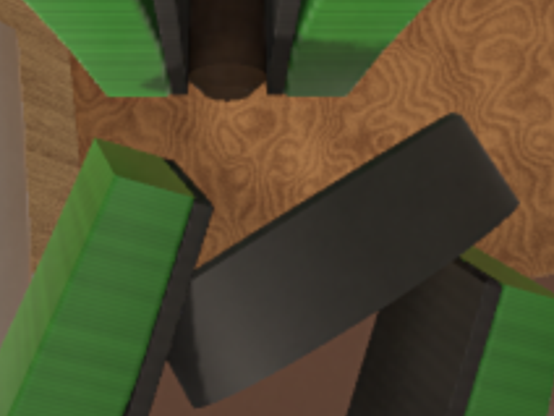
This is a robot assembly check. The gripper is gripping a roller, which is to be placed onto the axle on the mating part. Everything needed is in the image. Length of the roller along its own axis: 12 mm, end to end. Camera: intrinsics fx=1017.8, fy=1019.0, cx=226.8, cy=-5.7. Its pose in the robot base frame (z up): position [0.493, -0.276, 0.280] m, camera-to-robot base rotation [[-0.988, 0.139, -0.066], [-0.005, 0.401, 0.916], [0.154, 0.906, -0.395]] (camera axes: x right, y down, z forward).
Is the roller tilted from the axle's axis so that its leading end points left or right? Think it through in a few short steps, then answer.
Leading end at [299, 207]
10 mm back along its center line: [346, 284]
If it were straight, that would be at [301, 296]
The difference has a component of 45.3 px right
At about 8.9 px/mm, that's 45.3 / 8.9 = 5.1 mm
Its tail end leans asin(5.1 / 10) = 31° that way, so its leading end points left
=> Left
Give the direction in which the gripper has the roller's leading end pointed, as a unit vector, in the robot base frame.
[0.38, -0.12, -0.92]
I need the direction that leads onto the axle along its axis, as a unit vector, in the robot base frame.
[-0.15, 0.03, -0.99]
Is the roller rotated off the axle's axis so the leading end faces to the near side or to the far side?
Near side
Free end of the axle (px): [227, 93]
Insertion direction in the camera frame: [0.00, -0.91, 0.42]
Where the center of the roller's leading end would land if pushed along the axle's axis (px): [295, 93]
